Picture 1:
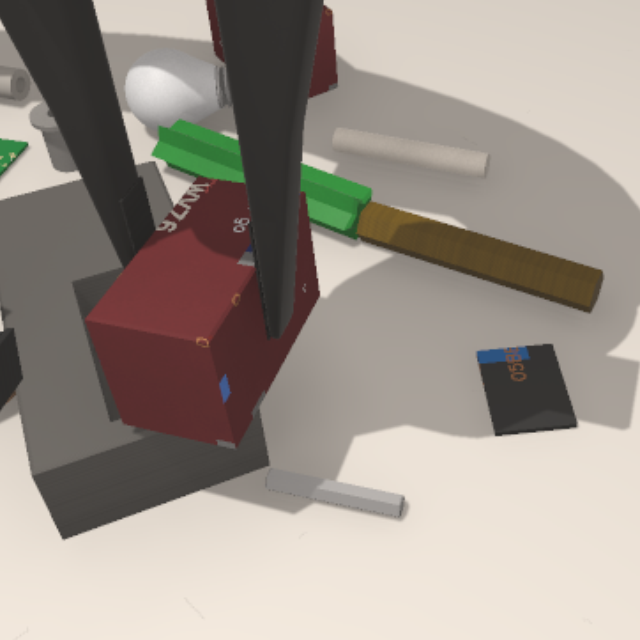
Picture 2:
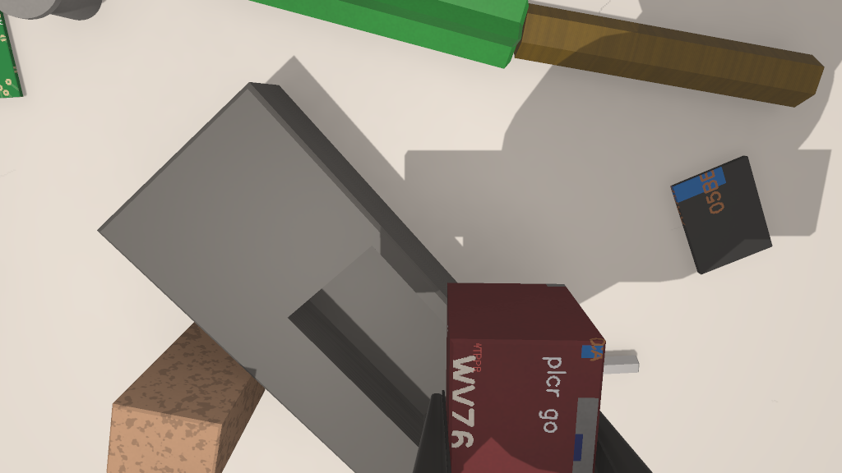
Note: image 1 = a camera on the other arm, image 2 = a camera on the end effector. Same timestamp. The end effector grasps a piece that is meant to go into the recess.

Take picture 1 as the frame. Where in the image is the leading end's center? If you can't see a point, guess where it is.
(228, 357)
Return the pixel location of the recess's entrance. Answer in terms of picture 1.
(146, 329)
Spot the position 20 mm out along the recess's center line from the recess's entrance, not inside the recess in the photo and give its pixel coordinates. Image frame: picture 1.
(130, 276)
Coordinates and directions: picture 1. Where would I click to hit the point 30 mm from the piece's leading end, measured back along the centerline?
(207, 271)
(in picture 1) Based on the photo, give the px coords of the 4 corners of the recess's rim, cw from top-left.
(71, 281), (176, 251), (229, 382), (110, 422)
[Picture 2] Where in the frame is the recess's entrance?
(399, 354)
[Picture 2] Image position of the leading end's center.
(501, 379)
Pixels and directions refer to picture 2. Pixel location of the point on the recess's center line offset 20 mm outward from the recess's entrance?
(396, 393)
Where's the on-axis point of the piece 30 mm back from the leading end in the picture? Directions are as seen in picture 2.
(516, 446)
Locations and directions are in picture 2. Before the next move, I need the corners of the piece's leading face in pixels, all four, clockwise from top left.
(449, 284), (560, 285), (549, 467), (447, 465)
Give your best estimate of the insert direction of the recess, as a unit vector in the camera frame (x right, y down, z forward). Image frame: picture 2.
[-0.01, -0.25, 0.97]
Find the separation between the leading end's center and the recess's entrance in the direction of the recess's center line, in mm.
3.4 mm
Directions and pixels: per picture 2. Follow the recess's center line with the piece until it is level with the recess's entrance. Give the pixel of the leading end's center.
(499, 373)
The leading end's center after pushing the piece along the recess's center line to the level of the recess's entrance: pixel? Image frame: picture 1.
(230, 365)
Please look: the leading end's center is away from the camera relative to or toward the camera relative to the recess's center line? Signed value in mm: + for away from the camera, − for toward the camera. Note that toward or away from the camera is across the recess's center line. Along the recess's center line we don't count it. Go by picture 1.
-21.7
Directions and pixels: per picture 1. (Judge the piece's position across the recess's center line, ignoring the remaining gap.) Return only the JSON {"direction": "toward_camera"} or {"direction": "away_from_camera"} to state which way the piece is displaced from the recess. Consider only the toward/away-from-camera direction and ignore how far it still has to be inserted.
{"direction": "toward_camera"}
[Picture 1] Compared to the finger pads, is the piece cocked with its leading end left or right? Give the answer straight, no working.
right
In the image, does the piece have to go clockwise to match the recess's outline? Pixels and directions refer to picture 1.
No.
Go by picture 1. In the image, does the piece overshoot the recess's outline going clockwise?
Yes.
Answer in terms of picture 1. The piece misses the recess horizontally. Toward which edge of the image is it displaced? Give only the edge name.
right
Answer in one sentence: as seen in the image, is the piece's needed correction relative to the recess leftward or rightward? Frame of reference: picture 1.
Its needed correction is leftward.
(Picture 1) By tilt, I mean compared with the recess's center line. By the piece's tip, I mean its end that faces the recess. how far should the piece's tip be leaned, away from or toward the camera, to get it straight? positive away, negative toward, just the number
+2.6°
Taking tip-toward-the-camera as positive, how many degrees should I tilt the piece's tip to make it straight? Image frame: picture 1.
-2.6 degrees
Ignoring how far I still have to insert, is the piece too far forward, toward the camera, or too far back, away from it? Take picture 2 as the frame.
It's too far back.
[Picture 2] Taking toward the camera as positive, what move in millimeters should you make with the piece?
9.4 mm
